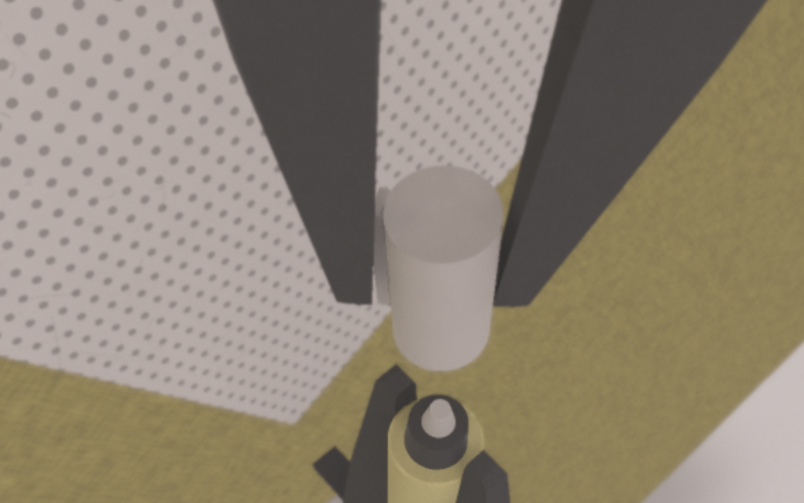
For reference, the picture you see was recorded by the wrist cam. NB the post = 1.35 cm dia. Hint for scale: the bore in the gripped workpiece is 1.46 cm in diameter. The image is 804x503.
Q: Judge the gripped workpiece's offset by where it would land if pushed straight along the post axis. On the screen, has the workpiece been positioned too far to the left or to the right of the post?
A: It has been positioned too far to the left.
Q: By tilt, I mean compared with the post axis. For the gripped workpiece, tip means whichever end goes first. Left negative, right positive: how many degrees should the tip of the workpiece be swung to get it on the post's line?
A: -3°
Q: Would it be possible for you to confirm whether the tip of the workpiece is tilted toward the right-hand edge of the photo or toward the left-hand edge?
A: It is tilted toward the right-hand edge.
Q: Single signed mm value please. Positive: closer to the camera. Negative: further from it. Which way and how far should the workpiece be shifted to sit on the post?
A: 12.9
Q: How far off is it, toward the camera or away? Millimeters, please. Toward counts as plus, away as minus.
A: -12.9 mm
